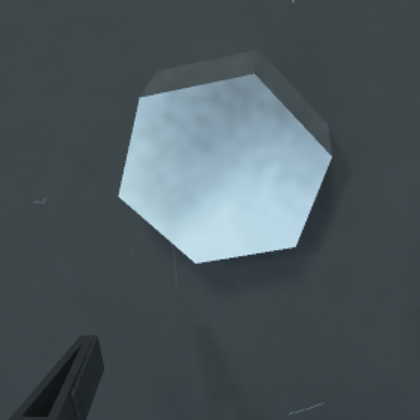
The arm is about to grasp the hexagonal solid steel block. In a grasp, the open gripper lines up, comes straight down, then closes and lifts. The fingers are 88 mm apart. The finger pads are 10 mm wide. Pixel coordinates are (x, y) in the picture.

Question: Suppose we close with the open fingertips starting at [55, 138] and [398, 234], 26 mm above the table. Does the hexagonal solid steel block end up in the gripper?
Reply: No.
